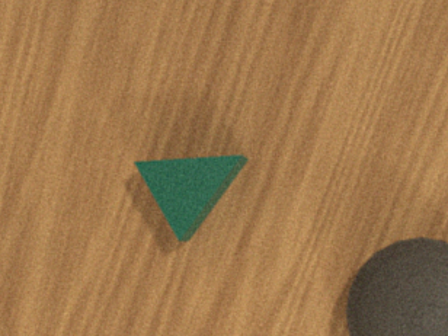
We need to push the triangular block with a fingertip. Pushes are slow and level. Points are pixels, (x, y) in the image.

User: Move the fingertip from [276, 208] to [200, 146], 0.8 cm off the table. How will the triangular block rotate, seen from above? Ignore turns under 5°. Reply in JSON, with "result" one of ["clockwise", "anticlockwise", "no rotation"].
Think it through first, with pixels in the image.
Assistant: In the image, it goes mostly left.
The center of mass is at [189, 188].
The push's line passes above the center of mass.
Pushing left, above the center of mass, turns it counterclockwise.
Answer: {"result": "anticlockwise"}
